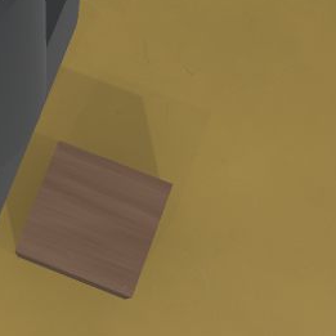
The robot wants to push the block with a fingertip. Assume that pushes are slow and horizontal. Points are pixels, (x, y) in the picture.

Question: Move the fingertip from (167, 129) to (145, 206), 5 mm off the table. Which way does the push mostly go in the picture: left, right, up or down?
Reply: down

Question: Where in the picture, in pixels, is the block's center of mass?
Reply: (92, 221)

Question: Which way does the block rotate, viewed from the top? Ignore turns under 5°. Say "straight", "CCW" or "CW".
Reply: CW
